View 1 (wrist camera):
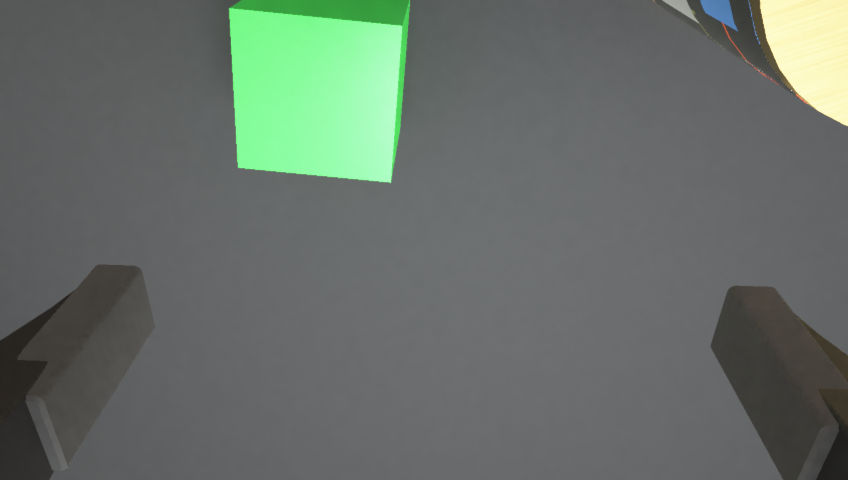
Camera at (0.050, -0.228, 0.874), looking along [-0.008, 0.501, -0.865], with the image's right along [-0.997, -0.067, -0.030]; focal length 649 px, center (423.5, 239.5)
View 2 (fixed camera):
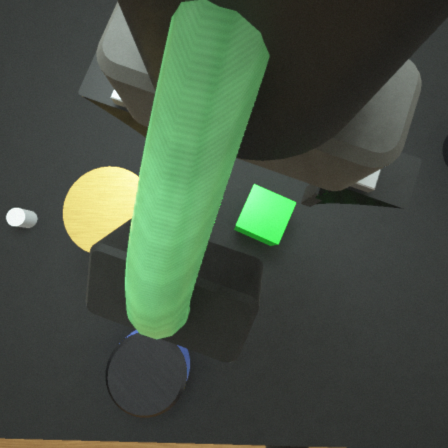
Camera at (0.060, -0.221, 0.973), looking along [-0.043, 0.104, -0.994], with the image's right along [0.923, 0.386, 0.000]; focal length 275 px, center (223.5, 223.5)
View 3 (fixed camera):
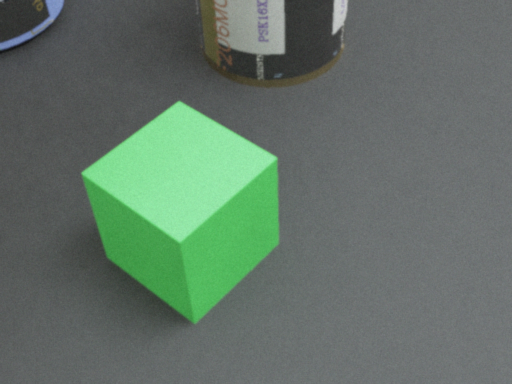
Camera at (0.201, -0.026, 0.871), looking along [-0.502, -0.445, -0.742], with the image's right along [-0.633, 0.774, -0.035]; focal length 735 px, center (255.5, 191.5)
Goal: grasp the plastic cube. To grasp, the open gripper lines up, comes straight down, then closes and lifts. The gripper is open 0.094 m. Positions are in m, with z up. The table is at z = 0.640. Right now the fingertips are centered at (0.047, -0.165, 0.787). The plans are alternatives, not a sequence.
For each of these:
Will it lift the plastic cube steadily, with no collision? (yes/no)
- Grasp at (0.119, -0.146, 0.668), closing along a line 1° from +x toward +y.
no
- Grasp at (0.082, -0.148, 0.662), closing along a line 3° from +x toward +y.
yes
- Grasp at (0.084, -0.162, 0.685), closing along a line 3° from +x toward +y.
yes
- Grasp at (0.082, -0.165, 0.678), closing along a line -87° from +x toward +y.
yes
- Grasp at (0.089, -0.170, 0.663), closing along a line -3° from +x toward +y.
yes
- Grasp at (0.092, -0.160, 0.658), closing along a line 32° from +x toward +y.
yes
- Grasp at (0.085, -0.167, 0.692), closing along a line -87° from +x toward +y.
no
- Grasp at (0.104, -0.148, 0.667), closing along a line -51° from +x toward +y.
no
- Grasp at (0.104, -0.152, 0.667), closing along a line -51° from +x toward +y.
no
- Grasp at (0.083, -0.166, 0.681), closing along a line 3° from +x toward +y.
yes
